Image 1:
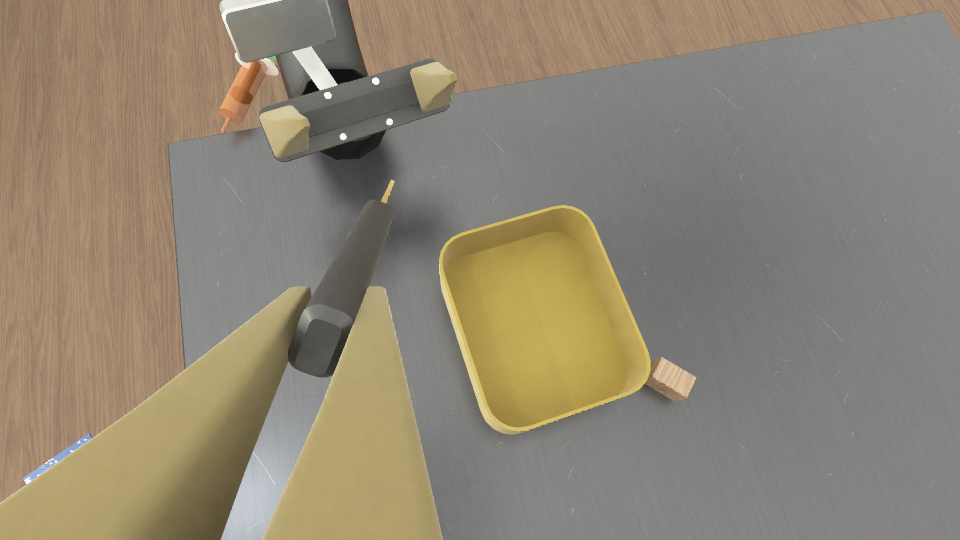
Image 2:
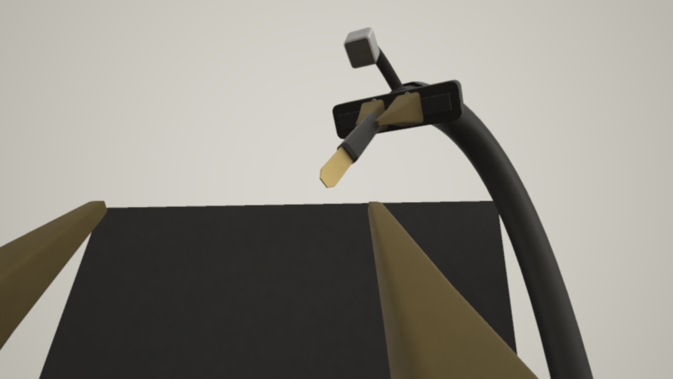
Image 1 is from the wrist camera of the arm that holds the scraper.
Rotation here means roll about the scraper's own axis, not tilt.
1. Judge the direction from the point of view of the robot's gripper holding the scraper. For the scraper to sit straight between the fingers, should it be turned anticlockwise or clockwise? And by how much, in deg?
Anticlockwise, 24°

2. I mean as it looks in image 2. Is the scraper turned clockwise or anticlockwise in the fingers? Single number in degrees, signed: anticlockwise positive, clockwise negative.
24

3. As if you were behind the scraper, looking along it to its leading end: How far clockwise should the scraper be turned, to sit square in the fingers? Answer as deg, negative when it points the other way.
-24

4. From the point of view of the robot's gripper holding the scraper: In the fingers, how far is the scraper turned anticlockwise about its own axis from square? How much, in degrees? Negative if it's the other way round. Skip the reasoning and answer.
-24
